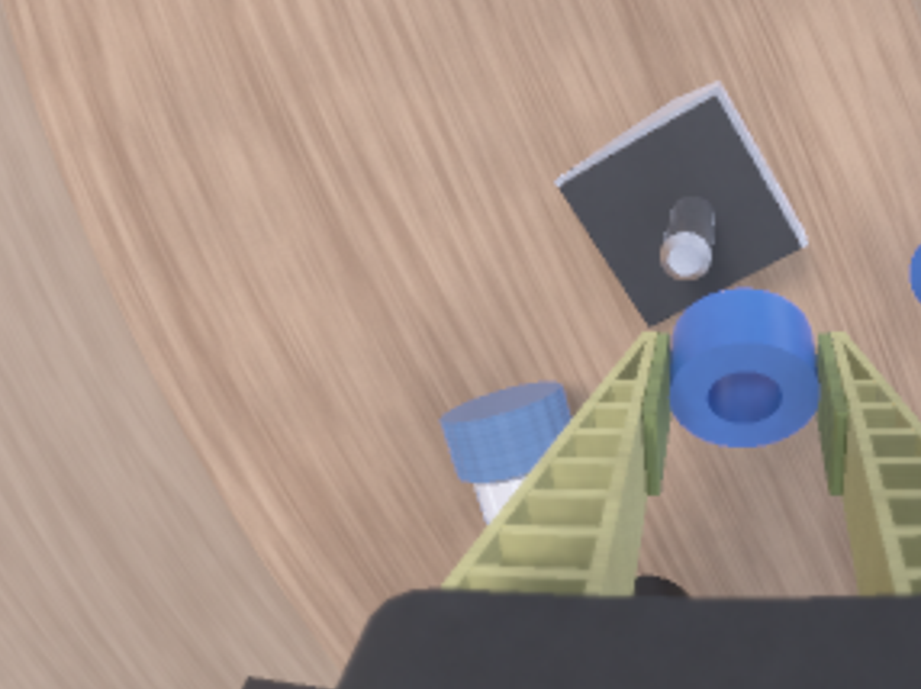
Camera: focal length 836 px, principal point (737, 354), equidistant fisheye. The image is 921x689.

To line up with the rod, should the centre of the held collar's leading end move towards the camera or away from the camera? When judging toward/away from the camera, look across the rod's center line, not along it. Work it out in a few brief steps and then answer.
Leading end at (742, 342), rod at (685, 259)
Gap along the axis ≈ 37.2 mm
Pushed straight on, it lands at (741, 270)
Its miss has a component of 6.7 px away from the camera
Scale that way ≈ 4.34 px/mm
Offset = 6.7 / 4.34 = 1.5 mm
Final answer: towards
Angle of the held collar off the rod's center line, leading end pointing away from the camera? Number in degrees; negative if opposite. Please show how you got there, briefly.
If it were straight, the held collar would be seen about 25° from end-on
It's seen about 42° from end-on
Its rear end leans 42 - 25 = 17° away from the camera, so its leading end points towards the camera
Final answer: -17
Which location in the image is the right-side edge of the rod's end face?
(701, 261)
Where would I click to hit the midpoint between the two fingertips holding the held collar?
(743, 369)
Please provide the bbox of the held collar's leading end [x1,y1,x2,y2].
[671, 287, 812, 391]
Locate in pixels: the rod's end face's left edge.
(668, 258)
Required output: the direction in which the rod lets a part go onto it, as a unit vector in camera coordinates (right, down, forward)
[0.00, -0.43, 0.90]
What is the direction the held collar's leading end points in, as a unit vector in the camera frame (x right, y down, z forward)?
[-0.03, -0.68, 0.73]
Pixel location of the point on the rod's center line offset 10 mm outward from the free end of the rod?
(682, 275)
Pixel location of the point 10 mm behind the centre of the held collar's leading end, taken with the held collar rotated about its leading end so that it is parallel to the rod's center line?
(742, 368)
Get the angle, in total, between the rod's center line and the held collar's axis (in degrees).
18 degrees
